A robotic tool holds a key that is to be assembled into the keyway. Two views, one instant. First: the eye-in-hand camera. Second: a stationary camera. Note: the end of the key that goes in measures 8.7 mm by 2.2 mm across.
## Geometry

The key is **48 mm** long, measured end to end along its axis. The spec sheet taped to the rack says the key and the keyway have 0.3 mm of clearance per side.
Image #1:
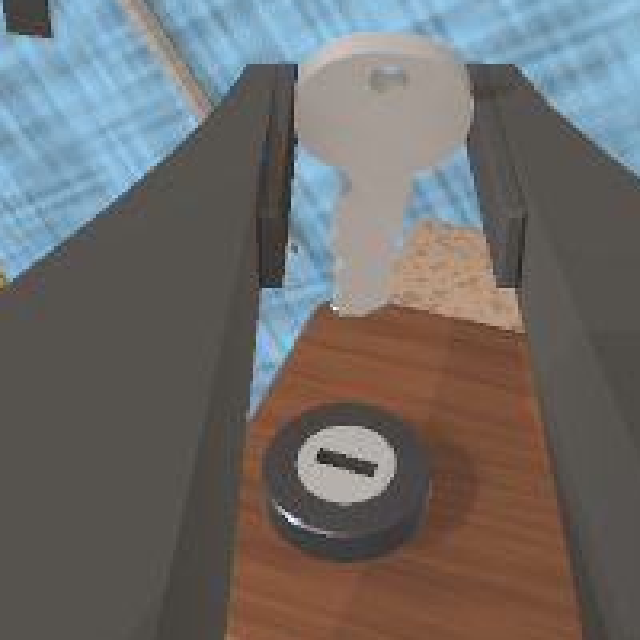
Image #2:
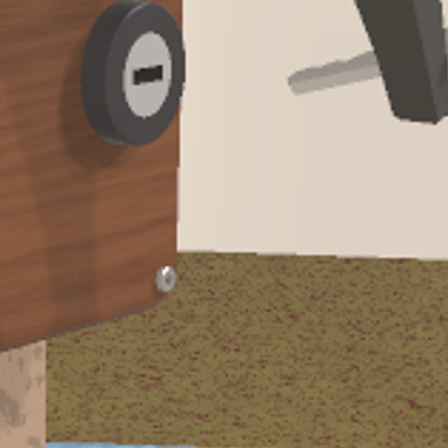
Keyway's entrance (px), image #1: (346, 462)
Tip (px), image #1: (351, 308)
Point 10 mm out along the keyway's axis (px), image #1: (346, 412)
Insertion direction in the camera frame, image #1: [0.00, 0.90, 0.44]
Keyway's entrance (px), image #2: (147, 75)
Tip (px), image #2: (293, 81)
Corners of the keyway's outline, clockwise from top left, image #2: (132, 69), (162, 64), (162, 80), (132, 85)
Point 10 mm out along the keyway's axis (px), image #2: (195, 80)
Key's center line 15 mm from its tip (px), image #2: (358, 67)
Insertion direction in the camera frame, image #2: [-0.84, -0.21, 0.50]
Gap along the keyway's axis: 30.9 mm
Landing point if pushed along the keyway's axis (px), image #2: (143, 63)
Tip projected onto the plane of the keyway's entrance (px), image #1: (351, 476)
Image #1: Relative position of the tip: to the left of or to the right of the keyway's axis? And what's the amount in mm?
Right, 0.7 mm
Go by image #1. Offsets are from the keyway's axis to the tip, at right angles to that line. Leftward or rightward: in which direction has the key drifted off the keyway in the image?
Rightward
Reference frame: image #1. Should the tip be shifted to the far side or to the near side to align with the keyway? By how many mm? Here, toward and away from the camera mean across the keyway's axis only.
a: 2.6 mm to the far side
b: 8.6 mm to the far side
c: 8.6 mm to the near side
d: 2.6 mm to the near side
a
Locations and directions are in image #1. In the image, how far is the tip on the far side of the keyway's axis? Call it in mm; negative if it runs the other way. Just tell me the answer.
-2.6
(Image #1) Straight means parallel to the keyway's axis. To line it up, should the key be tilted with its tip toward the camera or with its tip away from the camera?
Tilt it 18.5° with its tip toward the camera.
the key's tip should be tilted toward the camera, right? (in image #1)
yes
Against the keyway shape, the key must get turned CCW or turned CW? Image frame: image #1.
CW
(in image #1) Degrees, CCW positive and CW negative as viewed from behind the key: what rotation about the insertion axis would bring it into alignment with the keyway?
-19.2°
